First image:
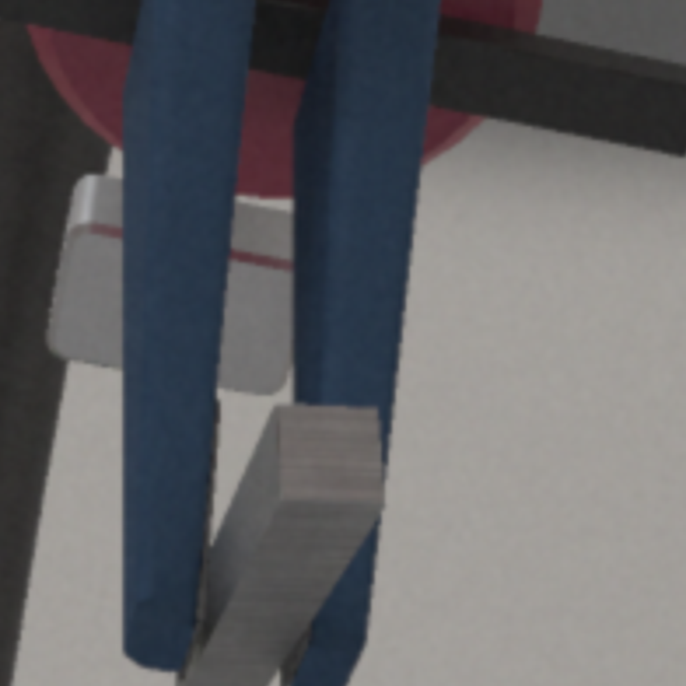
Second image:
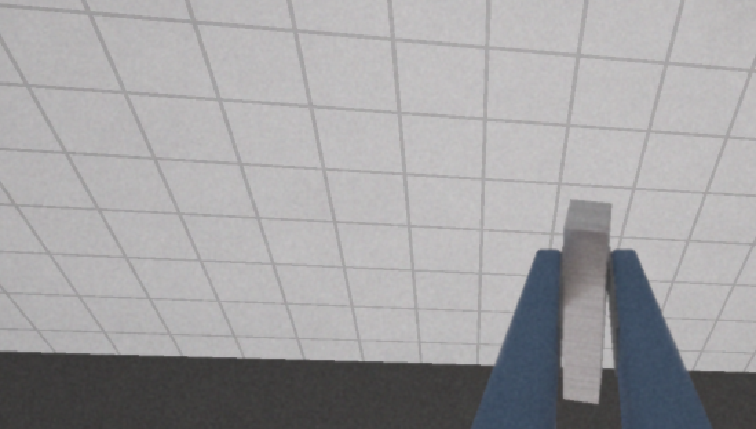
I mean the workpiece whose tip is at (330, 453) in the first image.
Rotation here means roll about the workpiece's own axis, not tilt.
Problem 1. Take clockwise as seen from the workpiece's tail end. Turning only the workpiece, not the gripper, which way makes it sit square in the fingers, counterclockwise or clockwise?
counterclockwise
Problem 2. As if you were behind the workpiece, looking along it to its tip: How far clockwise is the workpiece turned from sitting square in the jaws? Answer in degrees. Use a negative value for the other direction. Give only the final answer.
8
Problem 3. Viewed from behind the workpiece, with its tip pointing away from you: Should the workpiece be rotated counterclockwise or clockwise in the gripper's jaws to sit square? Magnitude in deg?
counterclockwise, 8 degrees
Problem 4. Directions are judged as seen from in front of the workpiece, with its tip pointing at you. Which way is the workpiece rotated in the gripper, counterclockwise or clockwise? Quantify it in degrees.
counterclockwise, 8 degrees
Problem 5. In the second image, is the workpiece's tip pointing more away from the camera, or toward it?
away
